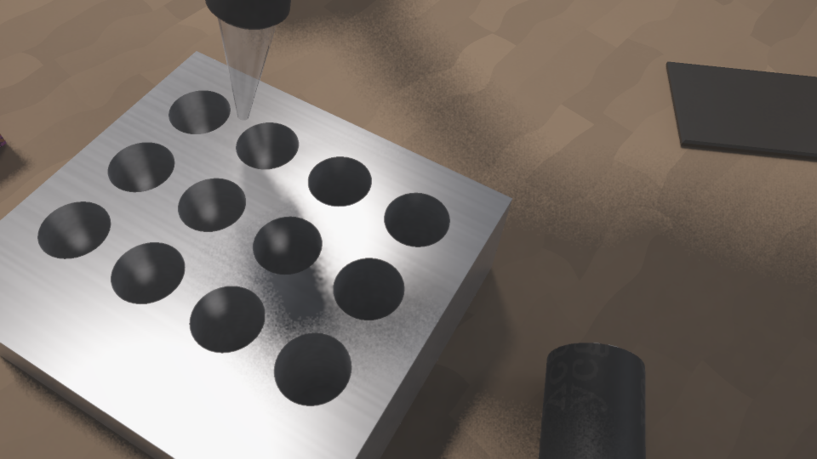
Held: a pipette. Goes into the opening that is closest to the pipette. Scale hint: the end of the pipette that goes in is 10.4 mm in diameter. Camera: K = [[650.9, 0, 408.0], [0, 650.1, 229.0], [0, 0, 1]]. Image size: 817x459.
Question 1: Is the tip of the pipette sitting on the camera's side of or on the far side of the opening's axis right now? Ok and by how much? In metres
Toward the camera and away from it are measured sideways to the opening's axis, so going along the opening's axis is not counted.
Far side, 0.0023 m
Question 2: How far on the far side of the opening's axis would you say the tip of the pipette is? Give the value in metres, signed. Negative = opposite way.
+0.0023
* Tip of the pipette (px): [243, 116]
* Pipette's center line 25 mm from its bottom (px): [248, 5]
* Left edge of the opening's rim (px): [236, 151]
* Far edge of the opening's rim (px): [262, 123]
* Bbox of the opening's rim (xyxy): [235, 122, 298, 169]
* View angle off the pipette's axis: 46 degrees
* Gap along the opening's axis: 0.0067 m
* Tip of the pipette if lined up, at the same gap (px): [263, 122]
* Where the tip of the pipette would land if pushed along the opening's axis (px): [248, 139]
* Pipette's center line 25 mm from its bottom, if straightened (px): [218, 7]
